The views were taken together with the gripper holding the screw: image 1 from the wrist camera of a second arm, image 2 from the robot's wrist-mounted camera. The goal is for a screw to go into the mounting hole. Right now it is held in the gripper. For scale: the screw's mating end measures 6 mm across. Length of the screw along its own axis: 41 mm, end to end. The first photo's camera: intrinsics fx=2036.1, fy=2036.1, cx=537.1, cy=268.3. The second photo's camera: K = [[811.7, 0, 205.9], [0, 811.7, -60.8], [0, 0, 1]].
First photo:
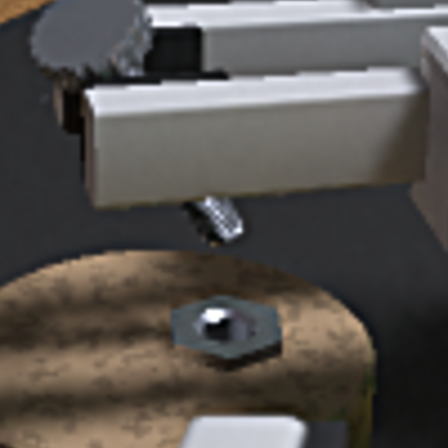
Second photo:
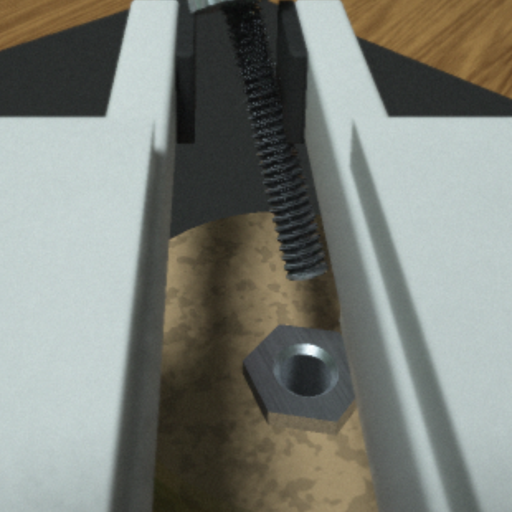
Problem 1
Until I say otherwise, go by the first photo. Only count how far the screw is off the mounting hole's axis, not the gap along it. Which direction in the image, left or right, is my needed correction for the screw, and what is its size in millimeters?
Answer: Right, 0.7 mm

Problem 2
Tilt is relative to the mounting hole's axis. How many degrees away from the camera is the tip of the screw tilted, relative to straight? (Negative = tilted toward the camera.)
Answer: 22°

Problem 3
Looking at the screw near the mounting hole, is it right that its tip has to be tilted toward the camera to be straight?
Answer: Yes

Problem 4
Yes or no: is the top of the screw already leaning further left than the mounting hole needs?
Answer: yes

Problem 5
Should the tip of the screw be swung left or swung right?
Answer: It should be swung left.
